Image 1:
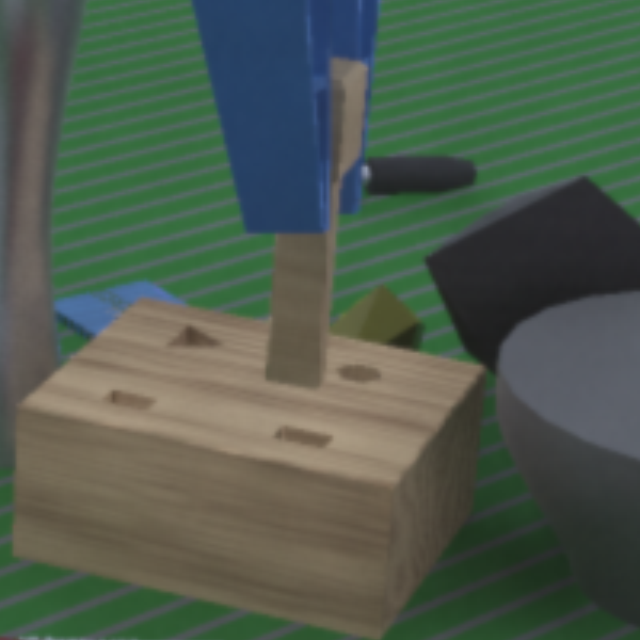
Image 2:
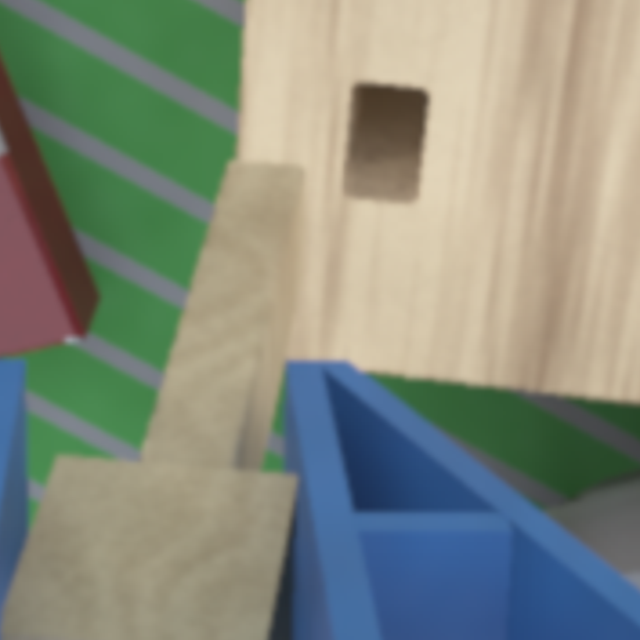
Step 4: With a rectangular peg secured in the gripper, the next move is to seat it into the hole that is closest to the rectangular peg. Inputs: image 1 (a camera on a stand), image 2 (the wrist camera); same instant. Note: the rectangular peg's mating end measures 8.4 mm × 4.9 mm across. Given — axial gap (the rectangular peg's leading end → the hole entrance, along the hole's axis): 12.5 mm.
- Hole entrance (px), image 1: [303, 436]
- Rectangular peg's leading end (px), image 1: [295, 379]
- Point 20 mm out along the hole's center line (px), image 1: [312, 319]
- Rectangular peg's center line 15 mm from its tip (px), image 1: [301, 288]
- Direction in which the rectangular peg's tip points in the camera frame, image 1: [-0.07, 0.89, 0.44]
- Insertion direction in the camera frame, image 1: [-0.07, 0.89, 0.44]
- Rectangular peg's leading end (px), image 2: [265, 222]
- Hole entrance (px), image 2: [385, 143]
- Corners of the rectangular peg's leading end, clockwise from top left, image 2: [226, 159], [306, 164], [303, 284], [226, 278]
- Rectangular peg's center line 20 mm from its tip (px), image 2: [221, 395]
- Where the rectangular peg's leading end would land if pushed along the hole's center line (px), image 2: [288, 134]
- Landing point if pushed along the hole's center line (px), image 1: [289, 452]
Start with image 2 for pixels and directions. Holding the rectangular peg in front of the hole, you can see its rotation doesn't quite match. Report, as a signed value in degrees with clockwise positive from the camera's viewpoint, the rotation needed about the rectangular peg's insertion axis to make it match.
+3 degrees
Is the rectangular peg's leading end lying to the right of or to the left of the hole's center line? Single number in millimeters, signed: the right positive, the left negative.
-6.4
